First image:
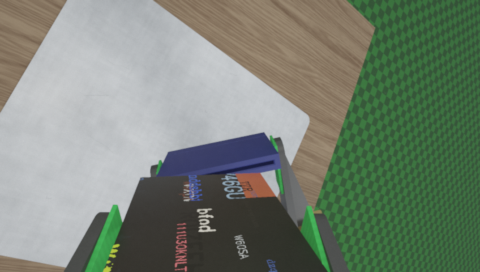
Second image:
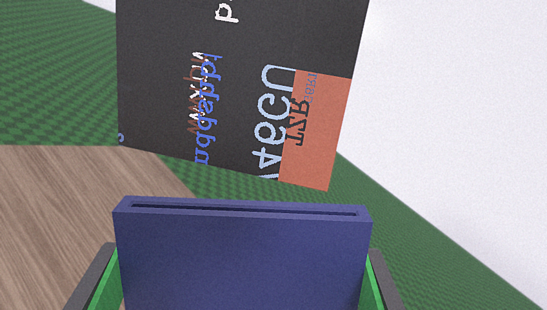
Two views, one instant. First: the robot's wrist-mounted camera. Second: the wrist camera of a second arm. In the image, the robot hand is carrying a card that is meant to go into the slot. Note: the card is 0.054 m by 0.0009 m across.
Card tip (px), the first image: (202, 175)
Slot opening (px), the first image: (218, 173)
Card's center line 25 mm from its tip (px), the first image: (206, 199)
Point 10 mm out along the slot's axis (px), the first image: (219, 182)
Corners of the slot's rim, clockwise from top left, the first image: (163, 183), (272, 160), (273, 164), (164, 187)
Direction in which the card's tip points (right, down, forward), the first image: [-0.17, -0.23, 0.96]
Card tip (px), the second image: (218, 167)
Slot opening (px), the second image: (244, 208)
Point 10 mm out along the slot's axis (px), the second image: (245, 170)
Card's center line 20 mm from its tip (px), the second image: (226, 86)
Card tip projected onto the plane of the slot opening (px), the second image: (218, 198)
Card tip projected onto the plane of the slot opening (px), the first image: (203, 168)

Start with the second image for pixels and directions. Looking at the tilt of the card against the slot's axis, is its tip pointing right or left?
Left

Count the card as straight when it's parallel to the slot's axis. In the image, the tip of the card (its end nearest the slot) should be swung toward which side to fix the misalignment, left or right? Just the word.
right

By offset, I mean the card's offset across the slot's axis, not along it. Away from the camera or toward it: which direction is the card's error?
Away from the camera.

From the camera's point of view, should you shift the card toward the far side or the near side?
The near side

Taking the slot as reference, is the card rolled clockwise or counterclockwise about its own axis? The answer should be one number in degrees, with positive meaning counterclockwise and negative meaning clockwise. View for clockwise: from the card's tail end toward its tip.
-12.4

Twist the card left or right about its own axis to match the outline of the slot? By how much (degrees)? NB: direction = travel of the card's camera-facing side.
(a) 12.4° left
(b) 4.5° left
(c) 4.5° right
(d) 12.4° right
d

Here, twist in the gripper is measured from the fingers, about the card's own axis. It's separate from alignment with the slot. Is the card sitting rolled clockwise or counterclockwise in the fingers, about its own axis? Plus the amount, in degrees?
0.1° counterclockwise
